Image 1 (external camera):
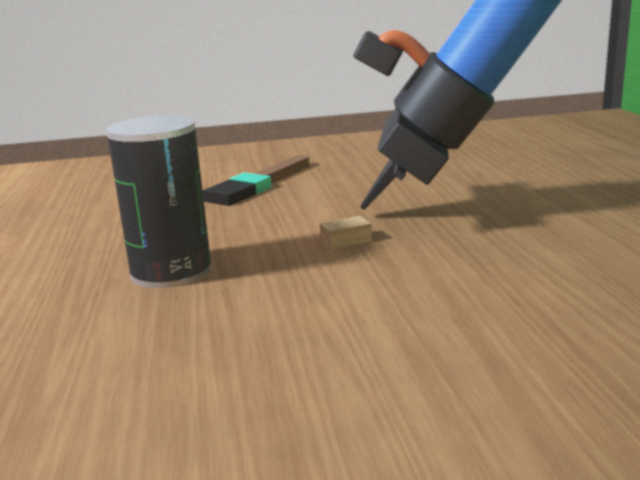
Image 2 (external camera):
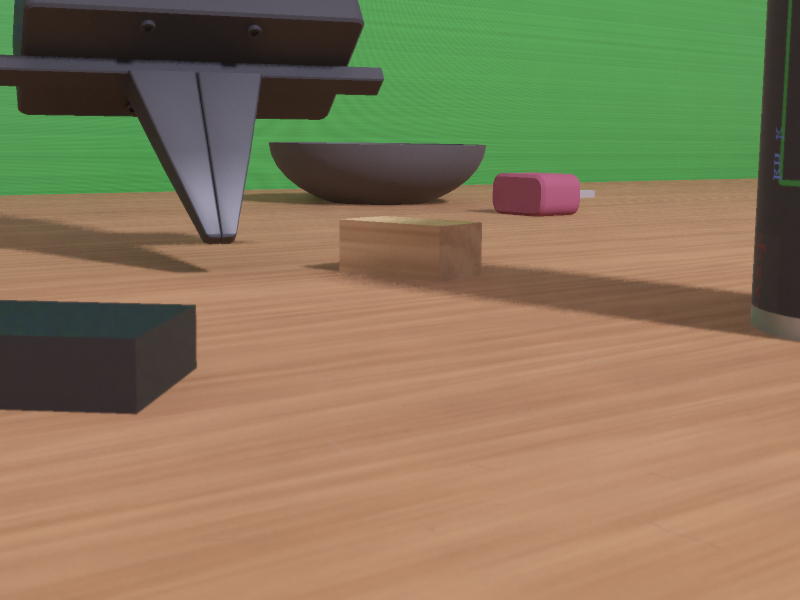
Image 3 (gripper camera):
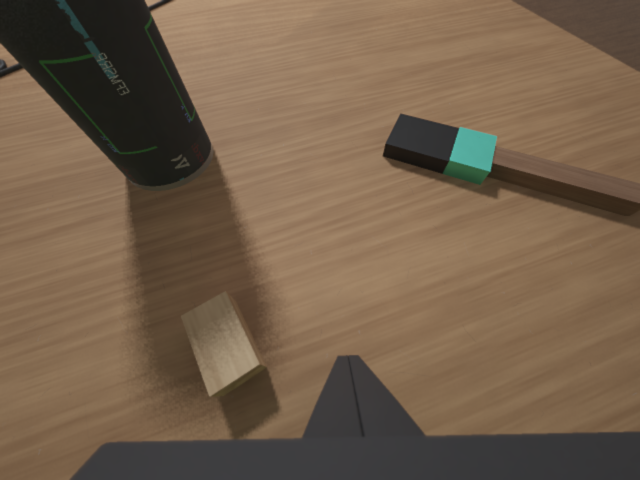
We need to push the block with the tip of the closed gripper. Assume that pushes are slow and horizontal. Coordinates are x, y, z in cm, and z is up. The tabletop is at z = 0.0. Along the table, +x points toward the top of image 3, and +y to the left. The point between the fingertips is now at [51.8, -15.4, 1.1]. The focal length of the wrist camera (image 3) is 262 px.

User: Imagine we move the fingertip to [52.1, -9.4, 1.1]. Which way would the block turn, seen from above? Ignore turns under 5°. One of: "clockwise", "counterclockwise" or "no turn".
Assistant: clockwise

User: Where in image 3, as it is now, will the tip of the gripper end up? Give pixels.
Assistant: [217, 351]

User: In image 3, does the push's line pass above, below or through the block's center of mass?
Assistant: Below it
